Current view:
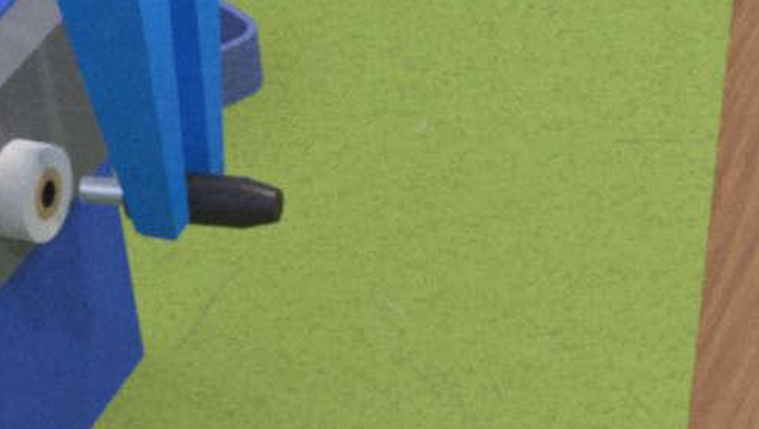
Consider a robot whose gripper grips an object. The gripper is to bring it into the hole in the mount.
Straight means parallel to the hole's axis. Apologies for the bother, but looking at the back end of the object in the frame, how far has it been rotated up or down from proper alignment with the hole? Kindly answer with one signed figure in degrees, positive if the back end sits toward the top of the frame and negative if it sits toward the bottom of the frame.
+5°
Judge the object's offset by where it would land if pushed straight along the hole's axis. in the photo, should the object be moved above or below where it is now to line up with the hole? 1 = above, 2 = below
2
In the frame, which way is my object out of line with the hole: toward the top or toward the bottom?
top
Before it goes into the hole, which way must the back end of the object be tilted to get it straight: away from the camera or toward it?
The back end must be tilted 4° toward the camera.
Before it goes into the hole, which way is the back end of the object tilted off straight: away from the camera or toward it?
The back end is tilted 4° away from the camera.
